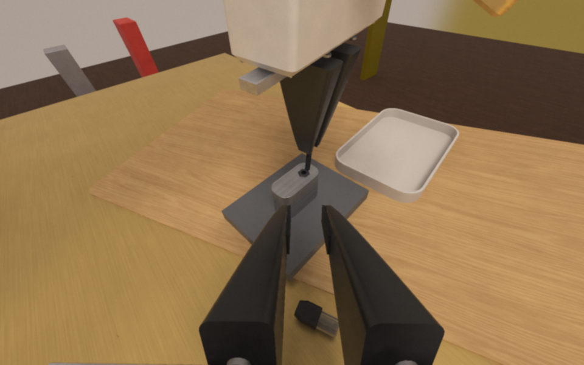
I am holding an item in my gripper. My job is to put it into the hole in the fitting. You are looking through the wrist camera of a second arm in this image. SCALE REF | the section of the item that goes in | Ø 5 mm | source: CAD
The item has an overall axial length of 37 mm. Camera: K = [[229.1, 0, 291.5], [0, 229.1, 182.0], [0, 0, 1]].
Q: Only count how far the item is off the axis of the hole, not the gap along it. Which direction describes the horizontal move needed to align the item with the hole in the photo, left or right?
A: Left

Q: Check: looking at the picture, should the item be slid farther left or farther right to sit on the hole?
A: Farther left

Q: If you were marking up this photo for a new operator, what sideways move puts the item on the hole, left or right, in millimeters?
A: Left, 3 mm
